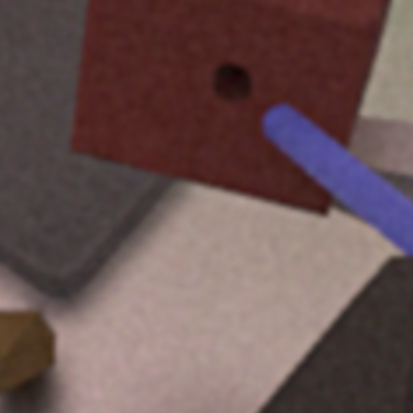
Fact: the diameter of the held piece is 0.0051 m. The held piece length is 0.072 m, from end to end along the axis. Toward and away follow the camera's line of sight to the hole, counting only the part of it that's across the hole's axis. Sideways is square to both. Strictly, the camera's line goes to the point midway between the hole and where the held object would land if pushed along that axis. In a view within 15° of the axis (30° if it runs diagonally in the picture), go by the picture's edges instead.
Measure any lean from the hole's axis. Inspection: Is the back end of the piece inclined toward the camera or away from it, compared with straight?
The back end is inclined 20° toward the camera.
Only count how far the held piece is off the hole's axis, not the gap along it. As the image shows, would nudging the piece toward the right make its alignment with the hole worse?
Yes
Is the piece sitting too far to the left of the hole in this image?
No
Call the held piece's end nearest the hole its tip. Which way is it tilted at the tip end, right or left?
left
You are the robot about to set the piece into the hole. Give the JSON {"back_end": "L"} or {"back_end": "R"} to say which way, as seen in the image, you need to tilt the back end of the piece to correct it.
{"back_end": "L"}
